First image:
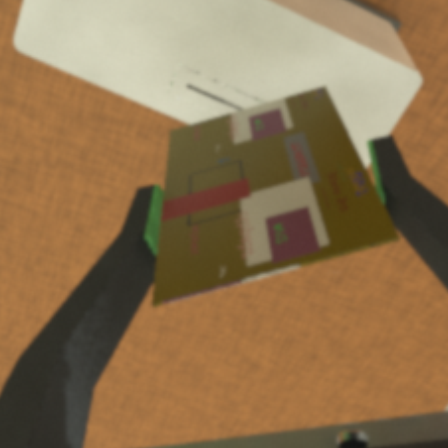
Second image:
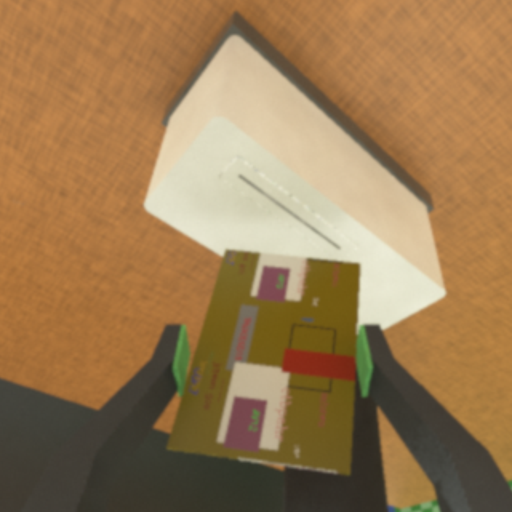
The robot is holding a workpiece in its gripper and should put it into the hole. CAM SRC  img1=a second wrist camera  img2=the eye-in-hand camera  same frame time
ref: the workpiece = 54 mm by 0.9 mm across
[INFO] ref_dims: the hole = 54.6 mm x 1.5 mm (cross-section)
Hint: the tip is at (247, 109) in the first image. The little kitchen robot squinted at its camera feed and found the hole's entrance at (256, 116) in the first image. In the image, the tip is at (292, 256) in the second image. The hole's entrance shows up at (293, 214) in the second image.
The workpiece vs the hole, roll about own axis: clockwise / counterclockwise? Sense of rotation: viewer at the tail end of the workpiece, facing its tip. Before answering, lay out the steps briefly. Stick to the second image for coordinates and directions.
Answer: Across its tip, its midline runs from (229, 249) to (357, 263)
Matched to the hole, that would run from (242, 218) to (337, 290)
So it's rolled about 41° counterclockwise
So: counterclockwise

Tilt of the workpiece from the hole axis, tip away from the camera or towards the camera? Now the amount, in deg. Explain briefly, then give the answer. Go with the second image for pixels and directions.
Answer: If it were straight, the workpiece would be seen about 45° from end-on
It's seen about 44° from end-on
Its tail end leans 45 - 44 = 1° towards the camera, so its tip points away from the camera
So: 1° away

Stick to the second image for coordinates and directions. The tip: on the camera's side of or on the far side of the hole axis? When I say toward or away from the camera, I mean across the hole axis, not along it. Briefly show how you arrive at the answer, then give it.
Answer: The second image: tip at (292, 256), hole at (293, 214)
The first image: tip at (247, 109), hole at (256, 116)
Let g be the gap along the axis, d the offset away from the second image's camera, and s the offset to the right in the second image
s ≈ 0.0 mm
In the second image it looks 16.0 mm out along the axis: 0.64 g + 0.77 d = 16.0
In the first image it looks -2.1 mm out along the axis: 0.42 g - 0.85 d + 0.31 s = -2.1
Solving: g = 13.8 mm, d = 9.3 mm
So: far side

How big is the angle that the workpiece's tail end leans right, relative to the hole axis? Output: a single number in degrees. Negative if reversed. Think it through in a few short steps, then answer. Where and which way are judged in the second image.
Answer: Tip at (292, 256)
50 mm back along its center line: (274, 359)
If it were straight, that would be at (290, 362)
The difference has a component of 15.8 px left
At about 2.98 px/mm, that's 15.8 / 2.98 = 5.3 mm
Its tail end leans asin(5.3 / 50) = 6° that way, so its tip points right
So: -6
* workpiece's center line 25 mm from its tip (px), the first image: (253, 142)
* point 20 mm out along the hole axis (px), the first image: (255, 141)
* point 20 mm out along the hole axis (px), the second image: (292, 250)
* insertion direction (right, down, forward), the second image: [0.04, -0.81, 0.59]
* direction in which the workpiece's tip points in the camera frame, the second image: [0.15, -0.79, 0.59]
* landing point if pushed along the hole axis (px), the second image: (293, 232)
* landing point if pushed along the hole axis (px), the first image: (249, 93)

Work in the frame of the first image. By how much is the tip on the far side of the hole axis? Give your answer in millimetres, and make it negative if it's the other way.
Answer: -8.7

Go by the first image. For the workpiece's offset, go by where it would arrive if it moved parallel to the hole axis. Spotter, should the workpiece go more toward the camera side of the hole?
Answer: No
